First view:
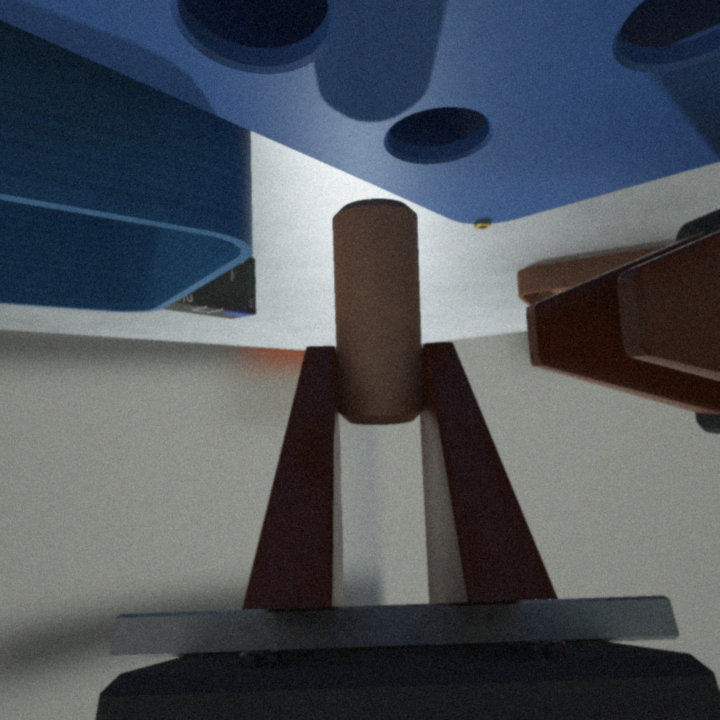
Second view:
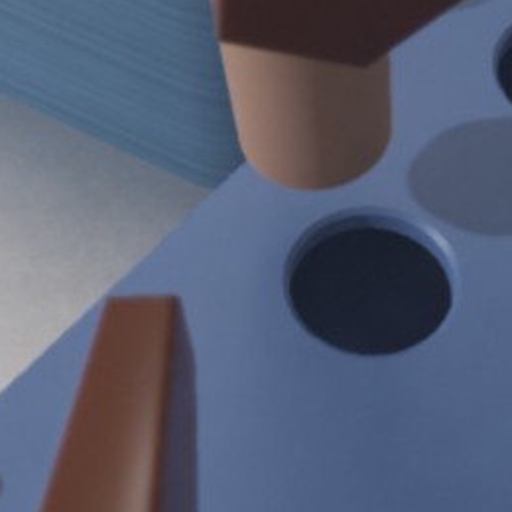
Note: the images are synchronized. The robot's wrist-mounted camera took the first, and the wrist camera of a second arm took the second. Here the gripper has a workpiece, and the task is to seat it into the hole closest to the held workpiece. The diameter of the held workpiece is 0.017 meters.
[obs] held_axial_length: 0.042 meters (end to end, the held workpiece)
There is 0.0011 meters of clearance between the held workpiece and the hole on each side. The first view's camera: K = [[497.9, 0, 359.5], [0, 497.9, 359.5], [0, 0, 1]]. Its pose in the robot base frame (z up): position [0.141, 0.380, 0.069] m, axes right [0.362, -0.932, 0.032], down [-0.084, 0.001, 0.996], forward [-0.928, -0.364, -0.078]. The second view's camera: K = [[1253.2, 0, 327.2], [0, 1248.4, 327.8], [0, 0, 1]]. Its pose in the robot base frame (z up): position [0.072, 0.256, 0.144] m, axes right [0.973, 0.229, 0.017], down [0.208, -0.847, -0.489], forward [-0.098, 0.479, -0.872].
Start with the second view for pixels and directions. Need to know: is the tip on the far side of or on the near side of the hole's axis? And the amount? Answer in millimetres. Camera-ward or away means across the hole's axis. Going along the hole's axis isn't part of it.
Far side, 11.2 mm

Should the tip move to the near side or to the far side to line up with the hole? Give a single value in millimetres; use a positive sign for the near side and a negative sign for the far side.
+11.2

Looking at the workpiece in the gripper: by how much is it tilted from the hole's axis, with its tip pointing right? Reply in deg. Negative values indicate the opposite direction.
+5

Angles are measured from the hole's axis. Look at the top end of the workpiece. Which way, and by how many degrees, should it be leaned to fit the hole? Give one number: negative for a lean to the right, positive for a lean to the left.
-5°

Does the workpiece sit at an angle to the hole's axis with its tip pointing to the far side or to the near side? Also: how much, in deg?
Far side, 1°
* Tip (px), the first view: (374, 208)
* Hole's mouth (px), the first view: (437, 138)
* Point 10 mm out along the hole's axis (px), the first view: (440, 189)
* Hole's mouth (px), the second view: (372, 279)
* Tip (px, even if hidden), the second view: (316, 138)
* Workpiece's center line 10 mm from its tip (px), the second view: (309, 80)
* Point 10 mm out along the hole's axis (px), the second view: (376, 231)
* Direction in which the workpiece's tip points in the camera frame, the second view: [0.06, 0.48, 0.88]
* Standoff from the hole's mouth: 11.4 mm
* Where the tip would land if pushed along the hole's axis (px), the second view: (315, 197)
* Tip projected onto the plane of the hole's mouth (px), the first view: (372, 153)
